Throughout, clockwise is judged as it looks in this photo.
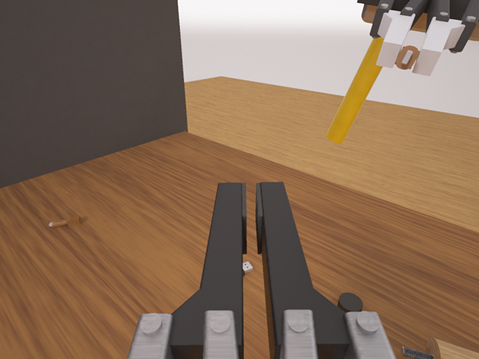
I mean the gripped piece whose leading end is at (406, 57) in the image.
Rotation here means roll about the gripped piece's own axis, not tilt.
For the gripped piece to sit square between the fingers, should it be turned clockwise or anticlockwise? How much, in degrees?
6° anticlockwise
